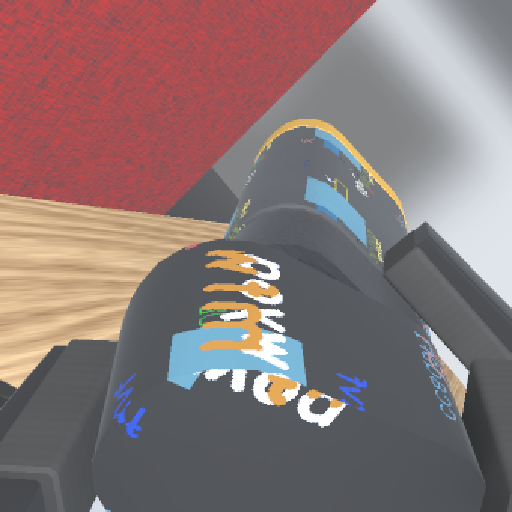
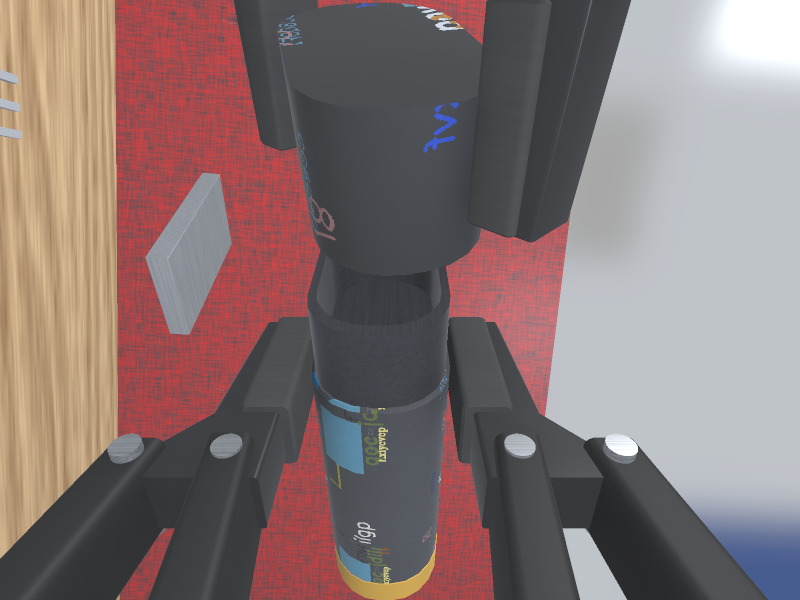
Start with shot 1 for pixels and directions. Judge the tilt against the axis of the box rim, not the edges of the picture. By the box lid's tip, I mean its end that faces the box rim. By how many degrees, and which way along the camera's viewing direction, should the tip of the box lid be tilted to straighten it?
7.5° away from the camera
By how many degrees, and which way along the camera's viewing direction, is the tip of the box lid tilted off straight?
7.5° toward the camera
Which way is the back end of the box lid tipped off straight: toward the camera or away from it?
The back end is tipped away from the camera.
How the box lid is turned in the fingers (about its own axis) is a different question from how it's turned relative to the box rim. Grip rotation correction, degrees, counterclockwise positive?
+31.5°
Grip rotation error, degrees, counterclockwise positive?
-31.5°
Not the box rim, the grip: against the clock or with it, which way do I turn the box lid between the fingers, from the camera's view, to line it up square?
against
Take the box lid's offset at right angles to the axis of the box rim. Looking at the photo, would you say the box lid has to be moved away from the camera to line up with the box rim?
Yes
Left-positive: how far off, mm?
6 mm
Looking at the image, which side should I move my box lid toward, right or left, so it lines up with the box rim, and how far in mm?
Right, 6 mm
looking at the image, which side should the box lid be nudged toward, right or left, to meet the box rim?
right
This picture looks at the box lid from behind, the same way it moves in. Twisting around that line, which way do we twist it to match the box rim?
Clockwise.
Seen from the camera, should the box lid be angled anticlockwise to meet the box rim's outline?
No
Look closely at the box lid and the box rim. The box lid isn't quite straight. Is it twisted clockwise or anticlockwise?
anticlockwise
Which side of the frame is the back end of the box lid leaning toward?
Right
